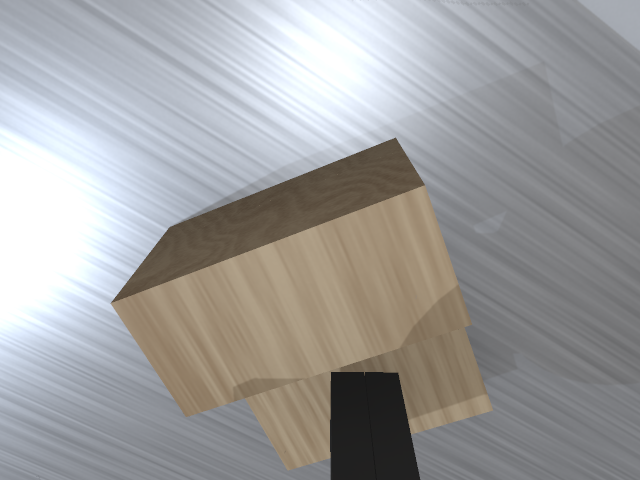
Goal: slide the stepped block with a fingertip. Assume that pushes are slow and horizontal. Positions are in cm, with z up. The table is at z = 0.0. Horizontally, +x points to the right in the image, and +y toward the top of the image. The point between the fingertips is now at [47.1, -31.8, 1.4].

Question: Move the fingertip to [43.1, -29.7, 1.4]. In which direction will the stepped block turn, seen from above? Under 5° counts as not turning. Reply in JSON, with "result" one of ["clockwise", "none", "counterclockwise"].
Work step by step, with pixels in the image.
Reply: The push goes from [362, 402] to [198, 332].
In the image, it goes mostly left.
The center of mass is at [320, 305].
The push's line passes below the center of mass.
Pushing left, below the center of mass, turns it clockwise.
Answer: {"result": "clockwise"}

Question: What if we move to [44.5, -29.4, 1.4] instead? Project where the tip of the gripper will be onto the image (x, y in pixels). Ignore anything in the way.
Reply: [259, 322]

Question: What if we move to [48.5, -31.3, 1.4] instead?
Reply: [419, 386]

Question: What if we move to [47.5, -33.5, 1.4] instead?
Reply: [376, 452]
